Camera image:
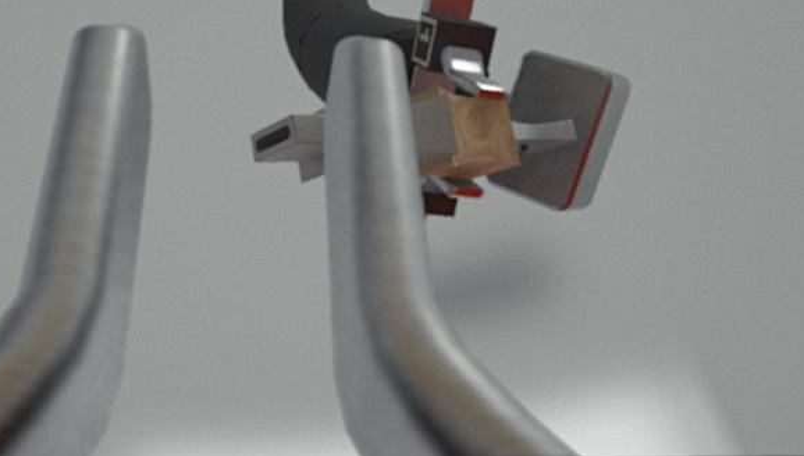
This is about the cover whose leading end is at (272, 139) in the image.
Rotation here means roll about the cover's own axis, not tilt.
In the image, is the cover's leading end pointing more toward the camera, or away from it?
toward

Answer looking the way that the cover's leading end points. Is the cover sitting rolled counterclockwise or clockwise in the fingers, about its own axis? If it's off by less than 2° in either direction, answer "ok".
clockwise
